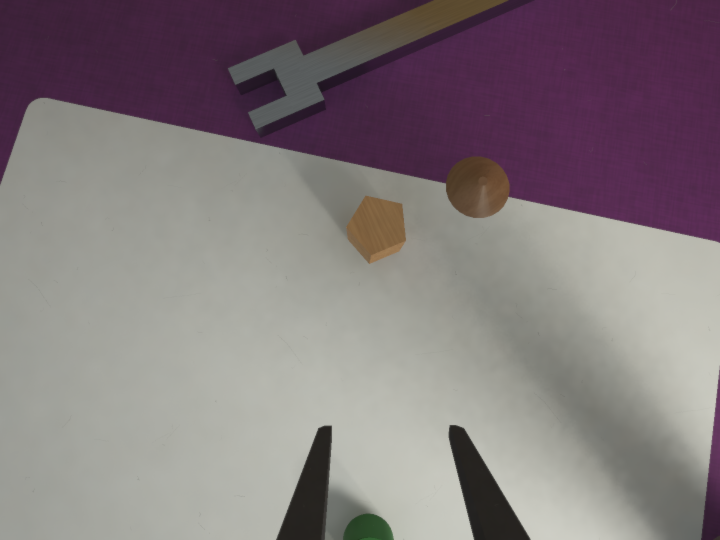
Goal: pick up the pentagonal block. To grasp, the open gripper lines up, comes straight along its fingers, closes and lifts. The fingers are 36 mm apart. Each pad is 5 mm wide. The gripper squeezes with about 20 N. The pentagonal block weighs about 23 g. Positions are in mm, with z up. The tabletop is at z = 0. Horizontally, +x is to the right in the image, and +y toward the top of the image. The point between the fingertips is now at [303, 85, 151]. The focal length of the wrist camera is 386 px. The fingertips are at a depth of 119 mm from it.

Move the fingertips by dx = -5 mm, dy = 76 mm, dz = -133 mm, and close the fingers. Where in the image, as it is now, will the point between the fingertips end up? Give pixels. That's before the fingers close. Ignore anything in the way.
[365, 254]

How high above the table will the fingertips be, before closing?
18 mm

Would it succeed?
No.

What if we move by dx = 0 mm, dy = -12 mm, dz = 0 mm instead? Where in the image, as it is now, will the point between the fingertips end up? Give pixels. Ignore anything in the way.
[390, 473]

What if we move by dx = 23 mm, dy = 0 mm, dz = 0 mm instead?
[464, 430]

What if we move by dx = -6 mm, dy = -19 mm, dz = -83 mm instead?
[366, 422]

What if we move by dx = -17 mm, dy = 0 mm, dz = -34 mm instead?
[340, 405]
